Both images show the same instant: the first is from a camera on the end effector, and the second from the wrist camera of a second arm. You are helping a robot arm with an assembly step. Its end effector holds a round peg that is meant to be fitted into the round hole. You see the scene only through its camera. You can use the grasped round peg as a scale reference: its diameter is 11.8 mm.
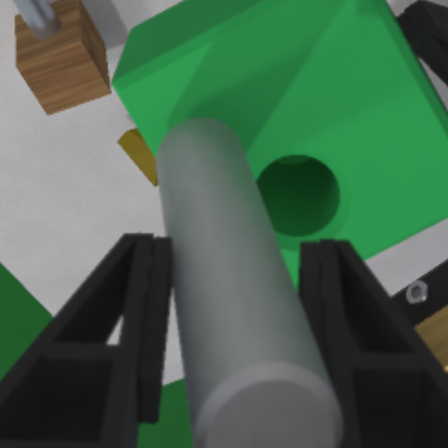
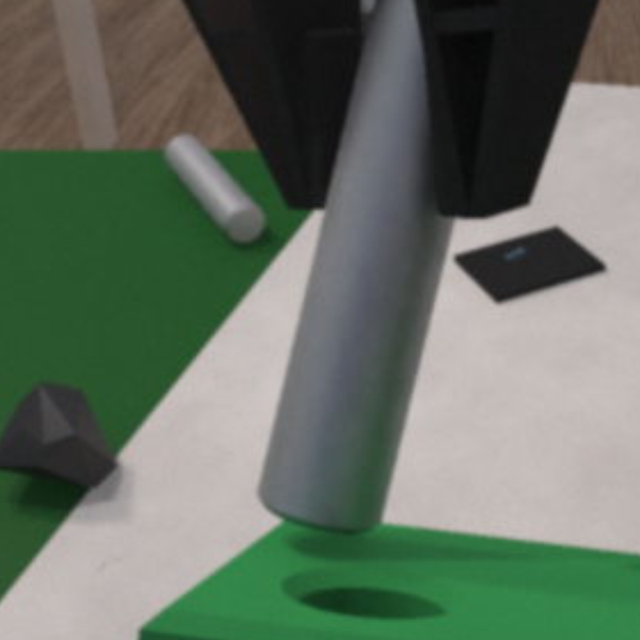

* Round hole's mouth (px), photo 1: [297, 200]
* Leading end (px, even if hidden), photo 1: [199, 158]
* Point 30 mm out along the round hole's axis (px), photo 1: [310, 337]
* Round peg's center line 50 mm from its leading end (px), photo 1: [256, 386]
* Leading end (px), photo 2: [317, 515]
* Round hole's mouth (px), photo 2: [373, 591]
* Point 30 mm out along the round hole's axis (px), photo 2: [404, 219]
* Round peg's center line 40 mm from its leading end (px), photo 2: [420, 90]
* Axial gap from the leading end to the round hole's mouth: 2.7 mm
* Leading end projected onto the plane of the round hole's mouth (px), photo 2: [314, 544]
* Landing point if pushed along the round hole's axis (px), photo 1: [200, 149]
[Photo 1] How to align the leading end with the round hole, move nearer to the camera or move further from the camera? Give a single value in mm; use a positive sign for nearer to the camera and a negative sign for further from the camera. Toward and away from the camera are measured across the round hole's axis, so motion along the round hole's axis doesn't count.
-7.3
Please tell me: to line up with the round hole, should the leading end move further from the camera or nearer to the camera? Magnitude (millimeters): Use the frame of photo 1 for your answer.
Further, 7.3 mm
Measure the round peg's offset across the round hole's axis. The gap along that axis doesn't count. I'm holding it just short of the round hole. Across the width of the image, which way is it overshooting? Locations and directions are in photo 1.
To the left.
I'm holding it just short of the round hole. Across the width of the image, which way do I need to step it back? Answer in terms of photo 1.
To the right.
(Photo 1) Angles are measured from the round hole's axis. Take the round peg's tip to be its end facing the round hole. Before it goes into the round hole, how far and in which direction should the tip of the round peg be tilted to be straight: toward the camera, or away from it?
3.5° toward the camera
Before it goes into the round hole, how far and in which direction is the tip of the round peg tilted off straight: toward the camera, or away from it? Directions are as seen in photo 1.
3.5° away from the camera
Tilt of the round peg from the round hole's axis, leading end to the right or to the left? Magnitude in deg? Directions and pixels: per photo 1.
Left, 8.5°
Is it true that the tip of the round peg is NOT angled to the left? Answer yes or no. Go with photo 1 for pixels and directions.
no
